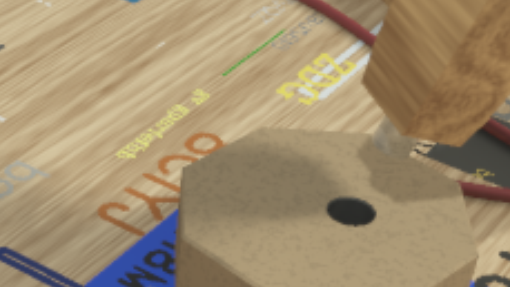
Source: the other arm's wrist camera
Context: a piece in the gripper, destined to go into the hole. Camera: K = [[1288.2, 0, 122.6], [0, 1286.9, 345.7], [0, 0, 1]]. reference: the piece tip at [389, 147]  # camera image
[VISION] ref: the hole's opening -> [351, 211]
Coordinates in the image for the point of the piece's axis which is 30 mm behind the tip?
[467, 22]

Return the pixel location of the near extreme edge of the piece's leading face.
[388, 155]

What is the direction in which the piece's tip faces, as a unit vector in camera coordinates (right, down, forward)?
[-0.38, 0.72, 0.58]

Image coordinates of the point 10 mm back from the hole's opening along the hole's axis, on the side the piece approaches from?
[359, 172]

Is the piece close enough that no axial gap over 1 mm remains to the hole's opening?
no

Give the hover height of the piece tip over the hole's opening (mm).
12.7 mm

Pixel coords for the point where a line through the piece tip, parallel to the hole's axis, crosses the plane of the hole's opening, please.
[378, 197]

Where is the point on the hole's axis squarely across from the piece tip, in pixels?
[361, 161]

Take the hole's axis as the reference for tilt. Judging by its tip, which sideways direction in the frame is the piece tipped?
Left

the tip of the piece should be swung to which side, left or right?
right

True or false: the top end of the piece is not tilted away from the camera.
False

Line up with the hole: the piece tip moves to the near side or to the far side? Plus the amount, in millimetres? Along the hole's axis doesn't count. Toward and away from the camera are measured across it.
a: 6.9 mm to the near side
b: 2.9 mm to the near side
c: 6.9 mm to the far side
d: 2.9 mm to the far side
a

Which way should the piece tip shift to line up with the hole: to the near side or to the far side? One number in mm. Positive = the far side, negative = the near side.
-6.9
